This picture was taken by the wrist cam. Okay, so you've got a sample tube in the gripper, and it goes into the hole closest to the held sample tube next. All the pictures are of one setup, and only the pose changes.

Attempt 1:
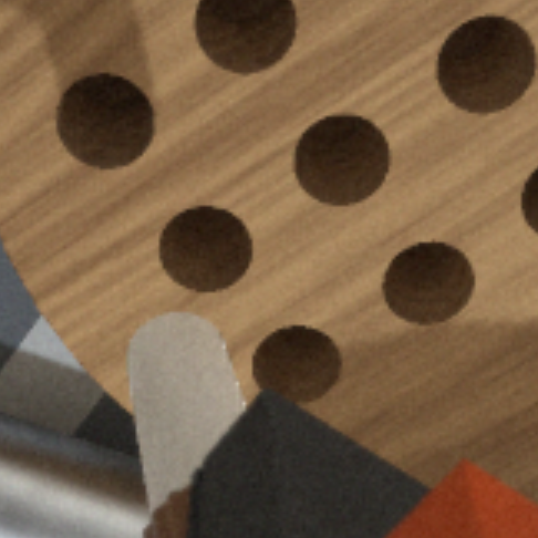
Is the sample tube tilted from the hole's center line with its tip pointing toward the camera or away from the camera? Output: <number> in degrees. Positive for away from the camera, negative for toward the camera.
+4
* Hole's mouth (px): [205, 249]
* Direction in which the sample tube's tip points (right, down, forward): [-0.16, -0.42, 0.89]
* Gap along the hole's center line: 30 mm

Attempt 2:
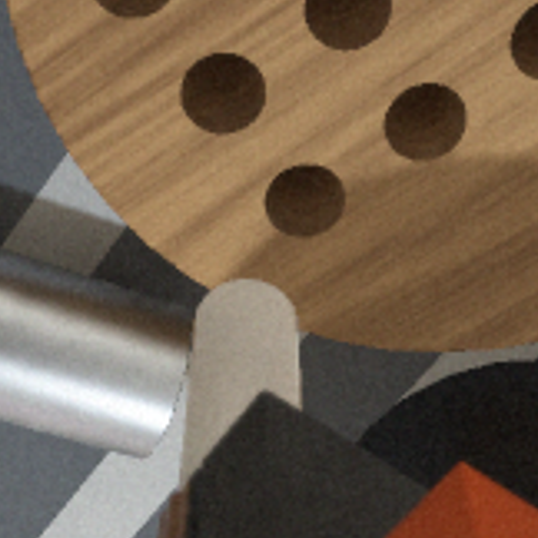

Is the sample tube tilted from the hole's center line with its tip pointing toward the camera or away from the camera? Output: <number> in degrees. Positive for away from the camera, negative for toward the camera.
+5
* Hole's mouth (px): [223, 94]
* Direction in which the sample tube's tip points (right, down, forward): [0.00, -0.49, 0.87]
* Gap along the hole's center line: 53 mm
